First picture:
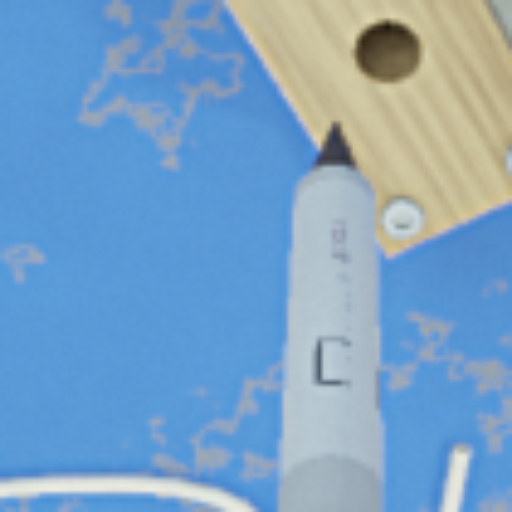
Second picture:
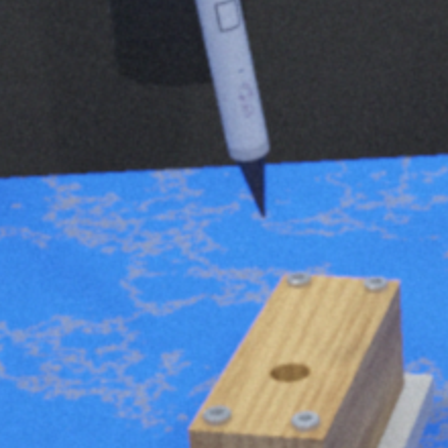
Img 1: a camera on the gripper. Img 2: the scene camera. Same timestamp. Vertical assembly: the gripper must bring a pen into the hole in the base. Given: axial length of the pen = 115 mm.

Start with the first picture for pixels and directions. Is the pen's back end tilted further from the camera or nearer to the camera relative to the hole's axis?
further
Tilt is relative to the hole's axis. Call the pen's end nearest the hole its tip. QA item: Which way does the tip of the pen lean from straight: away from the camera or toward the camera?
The tip leans 9° toward the camera.
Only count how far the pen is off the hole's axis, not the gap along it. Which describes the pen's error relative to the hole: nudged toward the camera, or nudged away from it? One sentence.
It's nudged toward the camera.
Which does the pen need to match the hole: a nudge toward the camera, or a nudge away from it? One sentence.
It needs a nudge away from the camera.
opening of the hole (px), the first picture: (388, 52)
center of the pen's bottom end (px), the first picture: (335, 124)
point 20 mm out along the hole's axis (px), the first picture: (392, 94)
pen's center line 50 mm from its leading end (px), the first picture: (332, 373)
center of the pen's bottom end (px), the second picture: (263, 217)
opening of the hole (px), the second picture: (290, 372)
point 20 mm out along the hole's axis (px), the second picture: (284, 298)
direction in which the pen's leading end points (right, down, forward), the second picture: [0.08, 0.83, 0.55]
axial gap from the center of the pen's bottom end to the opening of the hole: 39 mm
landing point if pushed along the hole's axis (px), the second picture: (274, 359)
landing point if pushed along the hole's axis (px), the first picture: (336, 37)
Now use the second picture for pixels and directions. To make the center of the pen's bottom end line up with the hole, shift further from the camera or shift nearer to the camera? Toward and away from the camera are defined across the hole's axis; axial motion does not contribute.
nearer
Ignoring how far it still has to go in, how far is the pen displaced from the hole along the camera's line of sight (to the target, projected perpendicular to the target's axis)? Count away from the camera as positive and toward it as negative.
+7 mm
